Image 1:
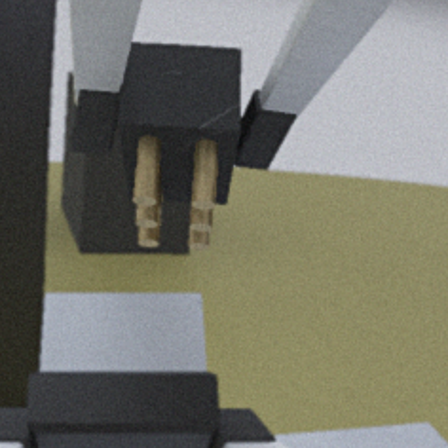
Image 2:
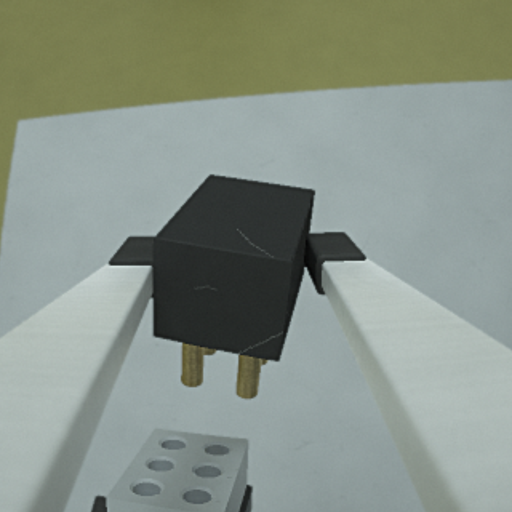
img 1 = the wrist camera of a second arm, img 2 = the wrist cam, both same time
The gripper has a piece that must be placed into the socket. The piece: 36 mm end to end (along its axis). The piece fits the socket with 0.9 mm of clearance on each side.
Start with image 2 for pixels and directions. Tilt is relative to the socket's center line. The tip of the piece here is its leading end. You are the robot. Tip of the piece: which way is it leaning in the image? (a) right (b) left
b

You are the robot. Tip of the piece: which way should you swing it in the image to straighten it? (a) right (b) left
a

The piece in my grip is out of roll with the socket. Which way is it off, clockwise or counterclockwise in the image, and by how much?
Clockwise, by 3°.

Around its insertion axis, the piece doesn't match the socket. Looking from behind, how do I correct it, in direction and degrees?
Counter-clockwise by 3°

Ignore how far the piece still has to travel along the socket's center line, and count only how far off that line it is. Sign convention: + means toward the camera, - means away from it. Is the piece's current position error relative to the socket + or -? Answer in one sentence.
The error is +.

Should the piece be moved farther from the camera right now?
Yes

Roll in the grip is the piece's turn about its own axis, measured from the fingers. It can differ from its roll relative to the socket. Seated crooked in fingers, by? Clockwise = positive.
+14°

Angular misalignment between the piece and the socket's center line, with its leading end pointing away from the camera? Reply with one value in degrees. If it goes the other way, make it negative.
18

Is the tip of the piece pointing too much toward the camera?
No
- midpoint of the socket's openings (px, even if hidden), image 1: (123, 348)
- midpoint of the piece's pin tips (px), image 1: (173, 225)
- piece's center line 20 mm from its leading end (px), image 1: (179, 146)
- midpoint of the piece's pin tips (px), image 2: (232, 354)
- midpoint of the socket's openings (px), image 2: (184, 466)
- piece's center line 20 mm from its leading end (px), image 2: (238, 279)
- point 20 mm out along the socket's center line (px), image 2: (184, 394)
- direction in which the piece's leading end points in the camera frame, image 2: [-0.08, 0.93, 0.35]
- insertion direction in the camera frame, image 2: [-0.03, 1.00, 0.05]
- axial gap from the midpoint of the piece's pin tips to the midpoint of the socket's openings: 31 mm
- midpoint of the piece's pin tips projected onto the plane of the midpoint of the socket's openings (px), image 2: (228, 471)
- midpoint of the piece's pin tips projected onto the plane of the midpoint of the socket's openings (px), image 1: (180, 349)

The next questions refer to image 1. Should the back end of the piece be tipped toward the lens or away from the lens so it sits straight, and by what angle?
Away from the lens, 17°

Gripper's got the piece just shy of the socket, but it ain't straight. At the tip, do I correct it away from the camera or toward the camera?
Toward
